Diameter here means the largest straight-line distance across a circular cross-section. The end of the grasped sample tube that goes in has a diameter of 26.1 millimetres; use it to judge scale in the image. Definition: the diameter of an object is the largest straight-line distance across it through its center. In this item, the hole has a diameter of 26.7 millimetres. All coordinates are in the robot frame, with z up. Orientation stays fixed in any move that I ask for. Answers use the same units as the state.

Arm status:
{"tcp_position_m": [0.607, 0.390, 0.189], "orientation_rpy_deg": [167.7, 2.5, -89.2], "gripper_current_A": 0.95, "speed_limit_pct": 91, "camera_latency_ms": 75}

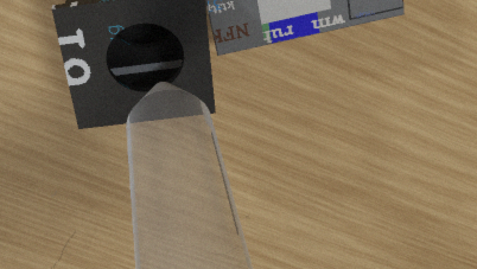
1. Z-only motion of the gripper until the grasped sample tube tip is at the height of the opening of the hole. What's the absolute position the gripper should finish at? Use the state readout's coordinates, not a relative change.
[0.607, 0.390, 0.176]
